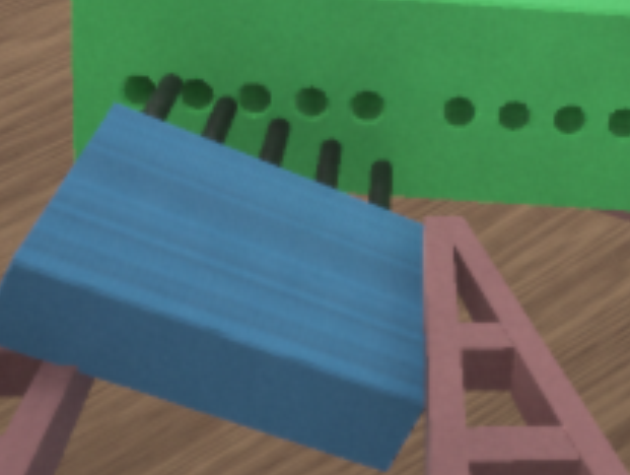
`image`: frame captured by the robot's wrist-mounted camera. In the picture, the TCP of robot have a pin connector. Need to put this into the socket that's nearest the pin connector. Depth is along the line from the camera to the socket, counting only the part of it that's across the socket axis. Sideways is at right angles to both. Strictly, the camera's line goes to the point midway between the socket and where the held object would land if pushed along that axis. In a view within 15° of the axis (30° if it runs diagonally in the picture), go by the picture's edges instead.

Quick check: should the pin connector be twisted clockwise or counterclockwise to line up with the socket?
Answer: counterclockwise
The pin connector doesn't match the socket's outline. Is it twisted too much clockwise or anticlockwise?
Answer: clockwise
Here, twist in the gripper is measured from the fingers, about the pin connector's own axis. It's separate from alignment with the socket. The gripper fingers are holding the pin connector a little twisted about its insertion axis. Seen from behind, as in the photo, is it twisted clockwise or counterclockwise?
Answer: Clockwise
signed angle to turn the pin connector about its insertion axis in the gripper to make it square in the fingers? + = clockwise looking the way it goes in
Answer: -23°
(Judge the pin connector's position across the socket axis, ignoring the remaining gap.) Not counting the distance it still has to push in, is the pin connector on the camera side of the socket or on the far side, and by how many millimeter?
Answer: On the far side, 1.6 mm.
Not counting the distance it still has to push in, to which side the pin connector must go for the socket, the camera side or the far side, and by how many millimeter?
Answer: To the camera side, 1.6 mm.
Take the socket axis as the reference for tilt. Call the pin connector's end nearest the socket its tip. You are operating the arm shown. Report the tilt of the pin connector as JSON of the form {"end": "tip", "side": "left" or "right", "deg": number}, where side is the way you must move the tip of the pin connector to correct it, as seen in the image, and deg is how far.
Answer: {"end": "tip", "side": "right", "deg": 4}
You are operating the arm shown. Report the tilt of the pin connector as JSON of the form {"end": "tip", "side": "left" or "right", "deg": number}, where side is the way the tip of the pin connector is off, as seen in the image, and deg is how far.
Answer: {"end": "tip", "side": "left", "deg": 4}
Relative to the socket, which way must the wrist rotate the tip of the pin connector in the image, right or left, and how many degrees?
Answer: Right, 4 degrees
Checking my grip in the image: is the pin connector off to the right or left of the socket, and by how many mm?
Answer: Right, 4.9 mm
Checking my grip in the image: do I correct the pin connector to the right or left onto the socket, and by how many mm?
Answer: Left, 4.9 mm
